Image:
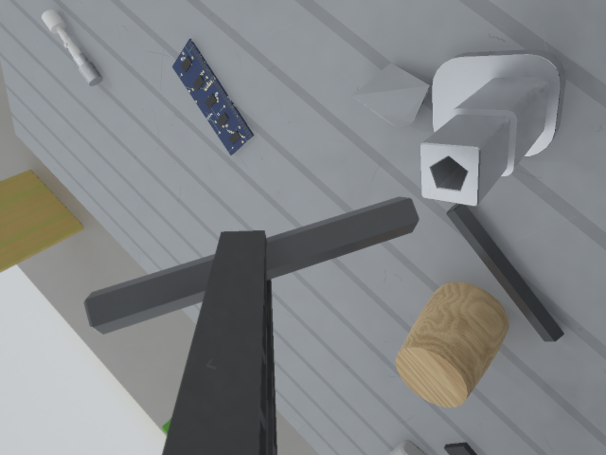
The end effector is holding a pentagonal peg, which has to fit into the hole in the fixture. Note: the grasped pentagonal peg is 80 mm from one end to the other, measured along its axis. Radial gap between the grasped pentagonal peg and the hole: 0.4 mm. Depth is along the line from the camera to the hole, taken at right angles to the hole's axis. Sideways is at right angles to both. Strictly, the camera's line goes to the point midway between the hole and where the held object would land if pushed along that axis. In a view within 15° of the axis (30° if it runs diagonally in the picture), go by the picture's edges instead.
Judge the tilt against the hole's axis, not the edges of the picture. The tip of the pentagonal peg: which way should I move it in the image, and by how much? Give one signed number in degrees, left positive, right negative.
25°
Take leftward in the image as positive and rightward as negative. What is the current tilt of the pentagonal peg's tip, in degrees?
-25°
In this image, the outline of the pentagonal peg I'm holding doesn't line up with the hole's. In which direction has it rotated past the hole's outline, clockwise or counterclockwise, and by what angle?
Clockwise, 17°.
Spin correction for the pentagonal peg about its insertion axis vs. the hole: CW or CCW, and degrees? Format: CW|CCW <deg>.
CCW 17
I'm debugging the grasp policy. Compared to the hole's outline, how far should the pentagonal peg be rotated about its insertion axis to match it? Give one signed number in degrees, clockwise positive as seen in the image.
-17°
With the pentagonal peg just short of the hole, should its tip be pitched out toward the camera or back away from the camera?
Back away from the camera
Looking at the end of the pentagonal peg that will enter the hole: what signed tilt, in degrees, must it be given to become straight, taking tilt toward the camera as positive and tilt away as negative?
-24°
